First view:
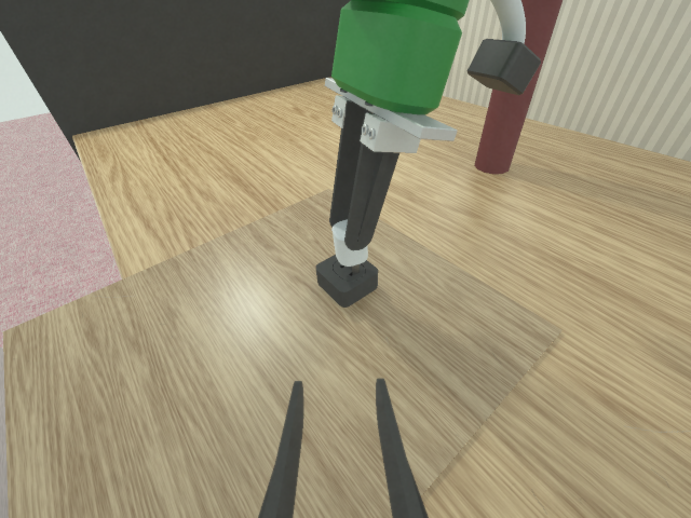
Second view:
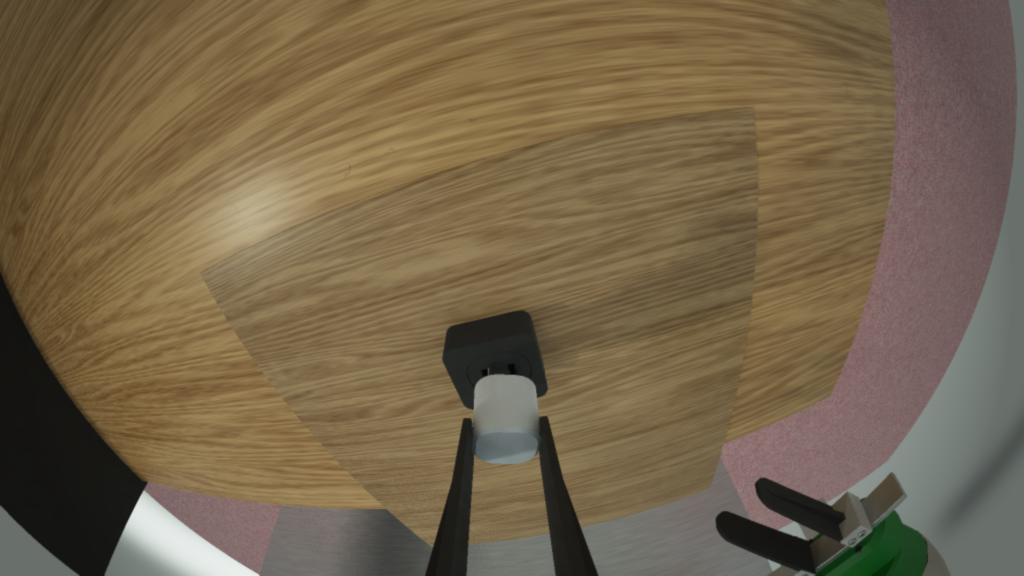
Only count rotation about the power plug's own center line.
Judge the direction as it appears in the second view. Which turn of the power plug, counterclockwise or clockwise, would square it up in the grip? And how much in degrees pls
counterclockwise, 6 degrees

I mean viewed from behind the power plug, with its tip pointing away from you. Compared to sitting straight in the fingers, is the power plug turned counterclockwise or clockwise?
clockwise

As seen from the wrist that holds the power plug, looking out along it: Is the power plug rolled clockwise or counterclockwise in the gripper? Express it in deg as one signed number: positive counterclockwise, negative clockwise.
-6
